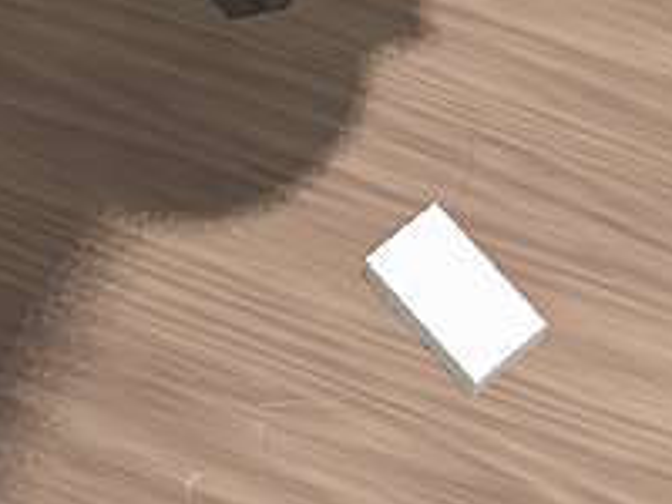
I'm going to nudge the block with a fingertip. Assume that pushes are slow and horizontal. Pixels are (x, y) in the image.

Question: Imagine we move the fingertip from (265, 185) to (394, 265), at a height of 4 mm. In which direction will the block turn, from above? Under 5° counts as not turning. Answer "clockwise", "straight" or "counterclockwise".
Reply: straight
